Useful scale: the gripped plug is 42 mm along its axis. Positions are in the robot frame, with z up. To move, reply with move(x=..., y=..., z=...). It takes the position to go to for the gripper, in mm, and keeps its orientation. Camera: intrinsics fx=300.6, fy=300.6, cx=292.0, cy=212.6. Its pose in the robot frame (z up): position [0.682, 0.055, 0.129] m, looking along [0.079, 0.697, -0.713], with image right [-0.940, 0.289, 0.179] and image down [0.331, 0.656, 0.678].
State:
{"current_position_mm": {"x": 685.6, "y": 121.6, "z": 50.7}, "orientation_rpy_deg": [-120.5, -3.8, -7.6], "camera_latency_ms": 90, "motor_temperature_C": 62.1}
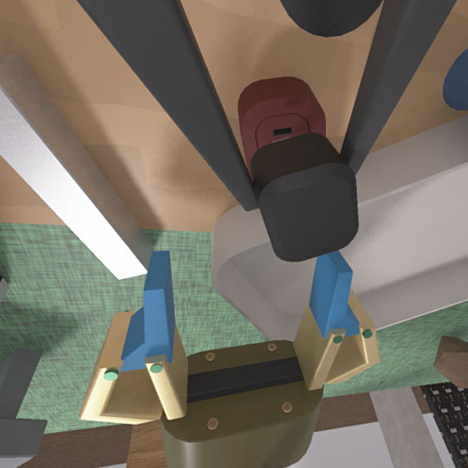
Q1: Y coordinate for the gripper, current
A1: 121.6 mm
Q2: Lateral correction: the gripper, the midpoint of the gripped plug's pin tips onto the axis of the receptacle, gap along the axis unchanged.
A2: move(x=684.7, y=123.8, z=50.7)
